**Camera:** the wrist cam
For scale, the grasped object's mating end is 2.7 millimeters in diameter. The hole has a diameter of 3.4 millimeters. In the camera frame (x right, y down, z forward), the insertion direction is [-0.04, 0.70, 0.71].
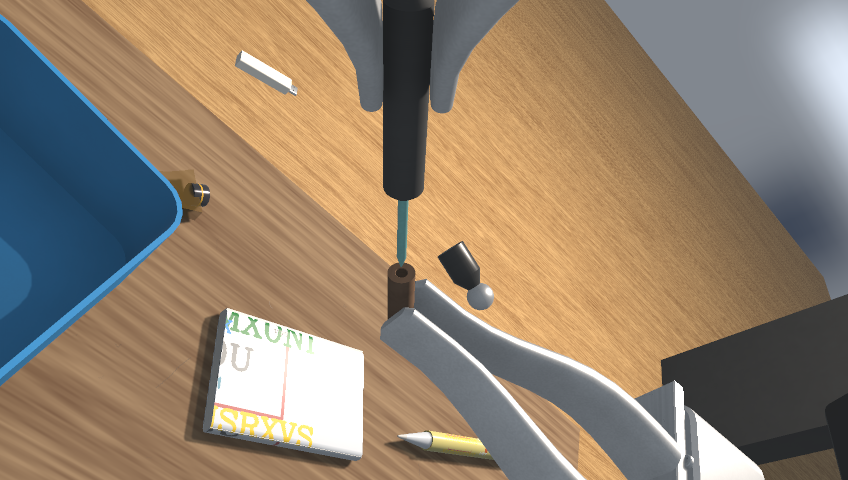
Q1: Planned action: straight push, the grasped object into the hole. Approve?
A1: Yes. It's lined up and straight, so slide it straight in.
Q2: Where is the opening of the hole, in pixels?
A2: x=401, y=272
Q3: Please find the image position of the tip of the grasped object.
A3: x=401, y=266
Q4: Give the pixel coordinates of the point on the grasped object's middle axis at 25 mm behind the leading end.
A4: x=403, y=200
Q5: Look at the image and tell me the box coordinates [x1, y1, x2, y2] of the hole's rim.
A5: [395, 268, 407, 277]
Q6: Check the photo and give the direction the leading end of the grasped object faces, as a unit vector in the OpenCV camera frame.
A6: [-0.04, 0.70, 0.71]
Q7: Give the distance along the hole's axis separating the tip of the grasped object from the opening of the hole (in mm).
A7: 3
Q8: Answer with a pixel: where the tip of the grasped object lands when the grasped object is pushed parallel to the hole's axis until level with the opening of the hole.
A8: x=401, y=272
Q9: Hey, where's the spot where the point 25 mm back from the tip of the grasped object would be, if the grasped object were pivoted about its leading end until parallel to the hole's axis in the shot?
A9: x=402, y=200
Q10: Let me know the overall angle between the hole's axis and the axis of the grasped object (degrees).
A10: 0
